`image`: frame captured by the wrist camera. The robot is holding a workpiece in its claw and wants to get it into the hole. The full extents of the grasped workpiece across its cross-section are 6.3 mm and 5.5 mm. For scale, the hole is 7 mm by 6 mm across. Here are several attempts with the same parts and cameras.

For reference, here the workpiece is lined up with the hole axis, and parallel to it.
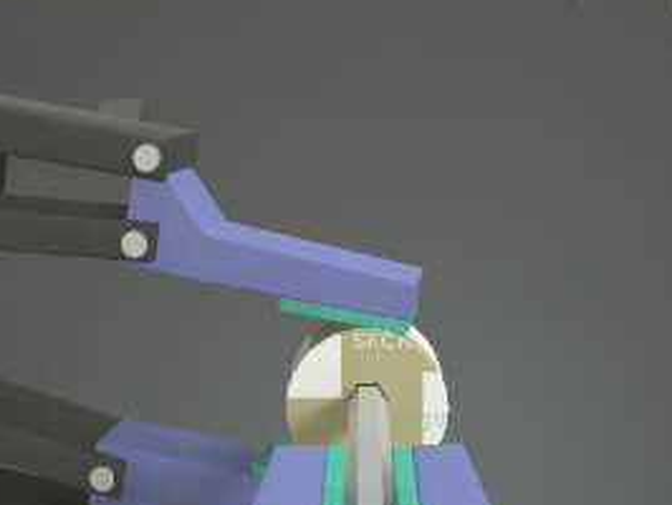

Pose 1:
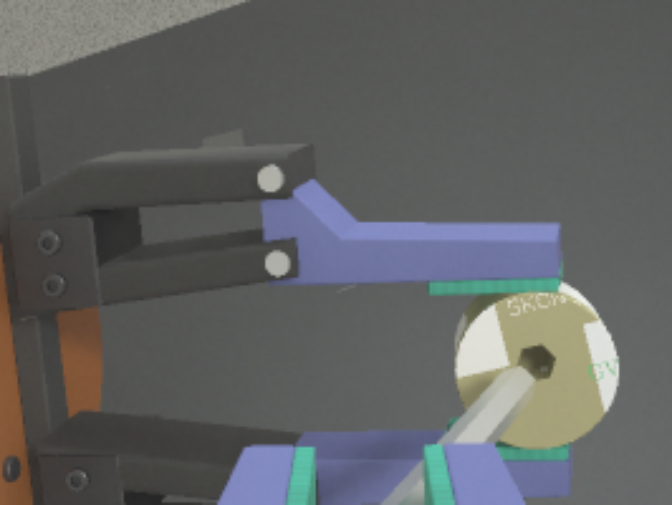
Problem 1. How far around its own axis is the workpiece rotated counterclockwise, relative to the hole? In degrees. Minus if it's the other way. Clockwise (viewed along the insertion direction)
7
